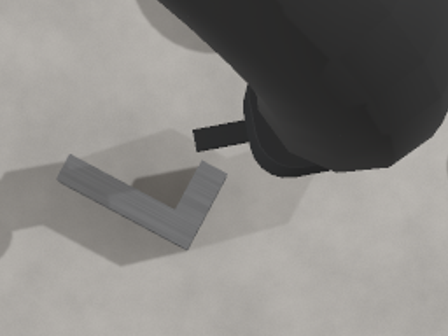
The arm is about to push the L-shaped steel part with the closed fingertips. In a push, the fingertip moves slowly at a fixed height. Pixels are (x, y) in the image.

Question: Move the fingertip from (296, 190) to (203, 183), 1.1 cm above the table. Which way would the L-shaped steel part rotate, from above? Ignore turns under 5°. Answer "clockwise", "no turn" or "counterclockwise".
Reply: counterclockwise
